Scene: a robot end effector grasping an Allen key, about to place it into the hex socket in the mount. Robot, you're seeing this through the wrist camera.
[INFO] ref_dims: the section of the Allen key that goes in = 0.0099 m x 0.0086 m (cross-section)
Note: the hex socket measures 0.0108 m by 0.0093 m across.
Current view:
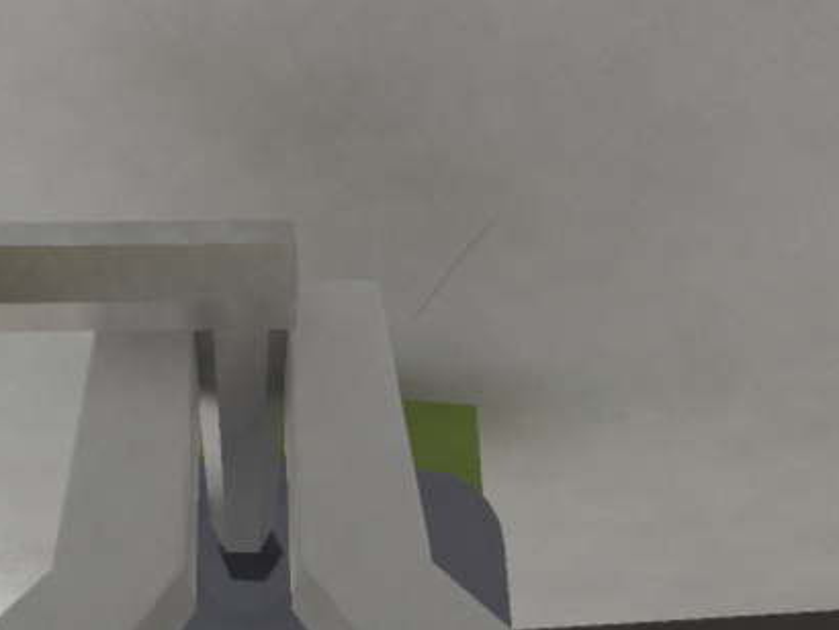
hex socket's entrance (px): [250, 550]
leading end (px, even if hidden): [243, 524]
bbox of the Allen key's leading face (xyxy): [217, 500, 268, 549]
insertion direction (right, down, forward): [-0.01, 0.58, 0.81]
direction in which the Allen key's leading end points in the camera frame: [-0.01, 0.60, 0.80]

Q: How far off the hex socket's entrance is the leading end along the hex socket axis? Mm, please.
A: Hard to tell when looking along the axis: roughly 0 to 14 mm. A look from the side would settle it.
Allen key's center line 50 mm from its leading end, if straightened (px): [239, 391]
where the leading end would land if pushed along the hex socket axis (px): [243, 541]

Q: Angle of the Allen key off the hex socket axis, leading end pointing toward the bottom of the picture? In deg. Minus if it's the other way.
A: 1.4

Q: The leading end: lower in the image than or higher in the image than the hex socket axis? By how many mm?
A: higher, 1.4 mm

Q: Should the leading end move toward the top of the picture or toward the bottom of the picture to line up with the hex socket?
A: down

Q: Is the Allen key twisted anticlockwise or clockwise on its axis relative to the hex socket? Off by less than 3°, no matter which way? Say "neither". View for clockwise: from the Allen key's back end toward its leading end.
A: anticlockwise

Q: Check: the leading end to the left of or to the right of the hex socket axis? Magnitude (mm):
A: left, 1.2 mm
